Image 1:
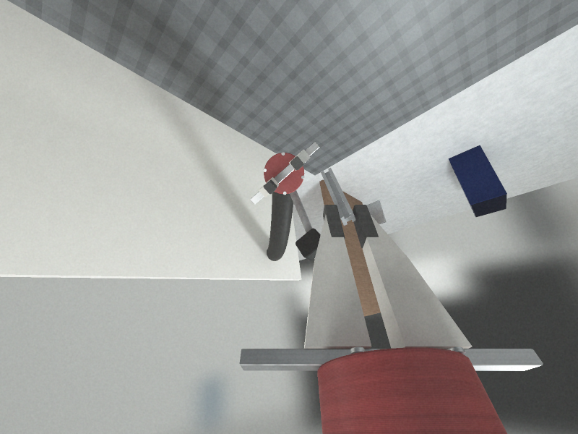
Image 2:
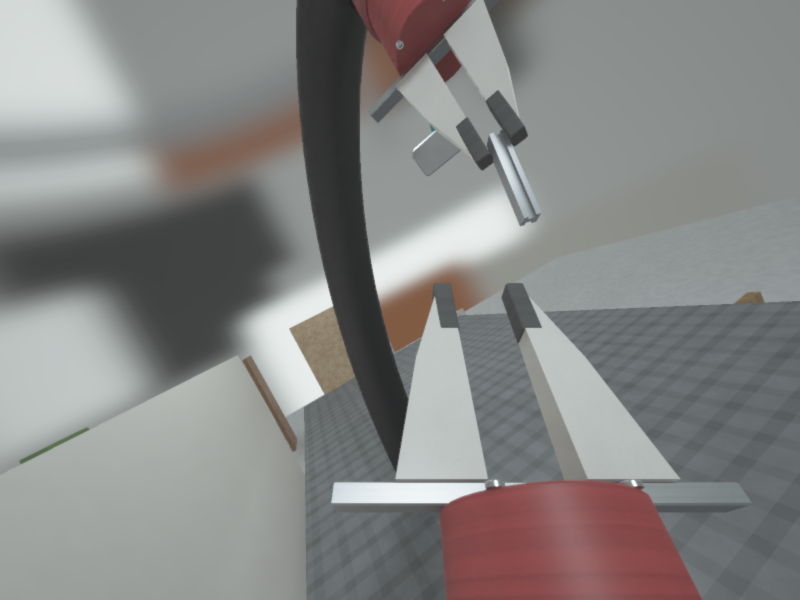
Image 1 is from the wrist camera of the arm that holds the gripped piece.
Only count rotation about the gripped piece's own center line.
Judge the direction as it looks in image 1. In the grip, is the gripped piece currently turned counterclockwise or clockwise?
Counterclockwise
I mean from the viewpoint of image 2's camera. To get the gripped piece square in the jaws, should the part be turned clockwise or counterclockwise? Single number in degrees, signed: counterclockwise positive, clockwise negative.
27
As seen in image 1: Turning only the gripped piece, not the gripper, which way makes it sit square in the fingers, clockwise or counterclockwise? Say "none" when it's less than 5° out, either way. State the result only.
Clockwise
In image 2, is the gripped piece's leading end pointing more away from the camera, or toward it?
Toward
